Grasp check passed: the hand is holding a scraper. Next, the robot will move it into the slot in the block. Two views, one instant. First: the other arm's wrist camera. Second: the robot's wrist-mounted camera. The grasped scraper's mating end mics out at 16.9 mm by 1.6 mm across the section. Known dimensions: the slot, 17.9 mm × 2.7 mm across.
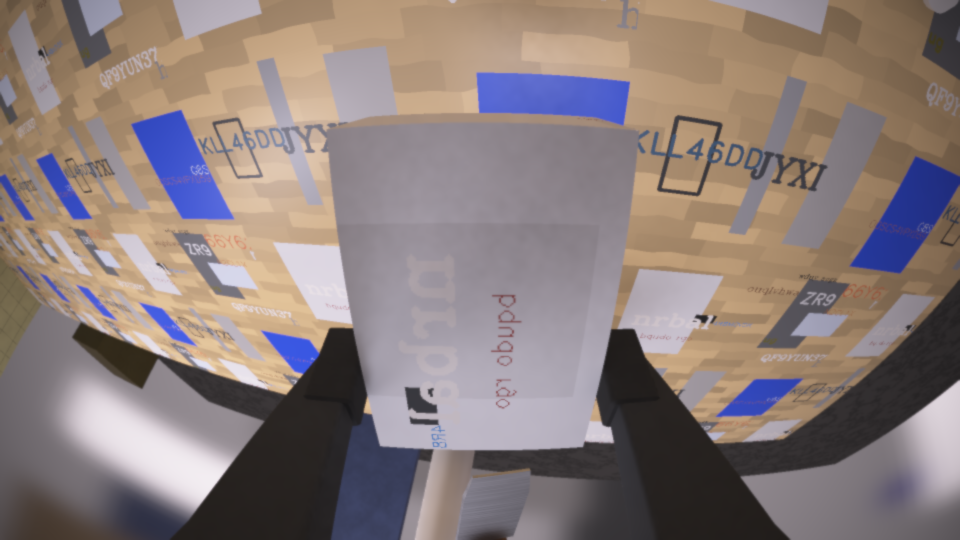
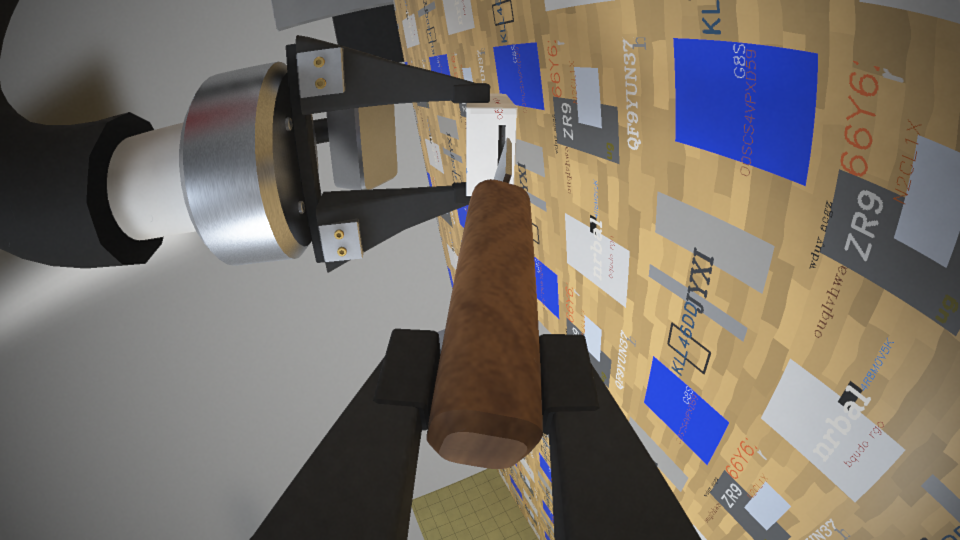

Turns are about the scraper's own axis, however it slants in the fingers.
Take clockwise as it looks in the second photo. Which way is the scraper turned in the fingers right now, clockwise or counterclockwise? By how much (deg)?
Clockwise, 14°
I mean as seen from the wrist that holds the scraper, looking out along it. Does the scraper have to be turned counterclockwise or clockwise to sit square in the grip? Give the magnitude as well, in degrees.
Counterclockwise, 14°
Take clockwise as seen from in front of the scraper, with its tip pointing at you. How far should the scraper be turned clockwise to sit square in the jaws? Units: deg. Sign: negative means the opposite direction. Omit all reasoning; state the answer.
14
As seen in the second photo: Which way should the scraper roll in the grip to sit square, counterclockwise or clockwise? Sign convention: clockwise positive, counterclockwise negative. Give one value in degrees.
-14
